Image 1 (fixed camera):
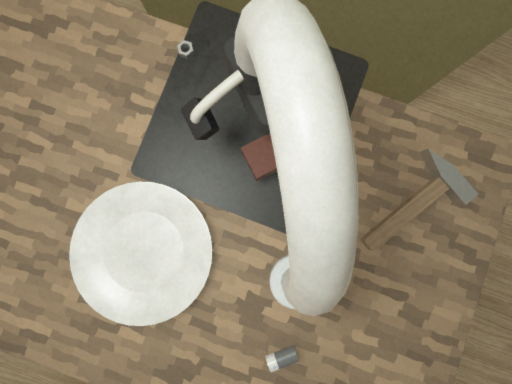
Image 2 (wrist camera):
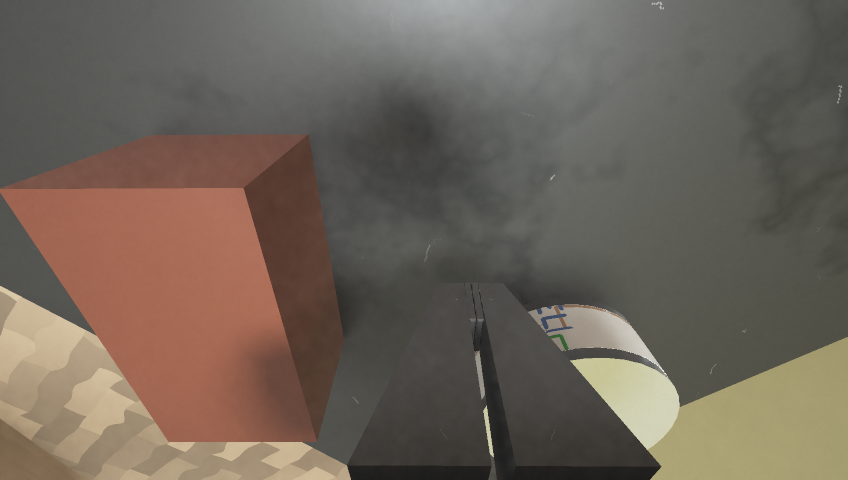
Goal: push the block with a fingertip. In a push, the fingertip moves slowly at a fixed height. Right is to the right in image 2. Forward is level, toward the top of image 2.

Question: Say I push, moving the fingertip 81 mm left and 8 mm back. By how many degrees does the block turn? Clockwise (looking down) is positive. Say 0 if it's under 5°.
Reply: 0

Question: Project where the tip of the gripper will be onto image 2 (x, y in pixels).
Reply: [230, 314]

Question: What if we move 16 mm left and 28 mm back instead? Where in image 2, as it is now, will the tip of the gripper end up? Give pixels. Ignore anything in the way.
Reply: [421, 357]

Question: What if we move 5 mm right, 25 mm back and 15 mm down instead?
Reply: [473, 320]

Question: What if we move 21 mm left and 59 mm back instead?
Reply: [407, 407]
